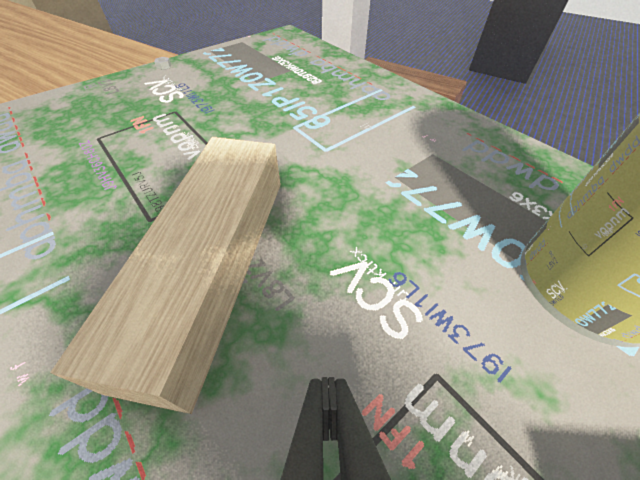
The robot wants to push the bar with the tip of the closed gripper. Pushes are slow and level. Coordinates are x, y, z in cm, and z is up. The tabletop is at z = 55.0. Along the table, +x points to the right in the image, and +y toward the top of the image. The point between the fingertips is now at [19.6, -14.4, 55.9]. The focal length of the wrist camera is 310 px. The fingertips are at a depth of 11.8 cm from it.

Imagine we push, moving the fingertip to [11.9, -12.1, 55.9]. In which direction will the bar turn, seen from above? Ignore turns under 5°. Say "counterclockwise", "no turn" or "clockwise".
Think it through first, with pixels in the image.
The push goes from [327, 390] to [148, 330].
In the image, it goes mostly left.
The center of mass is at [204, 247]. Projected to the push's height, it's at [207, 254].
The push's line passes below the center of mass.
Pushing left, below the center of mass, turns it clockwise.
Answer: clockwise

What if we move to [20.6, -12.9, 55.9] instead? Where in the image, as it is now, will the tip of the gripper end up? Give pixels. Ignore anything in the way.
[351, 349]
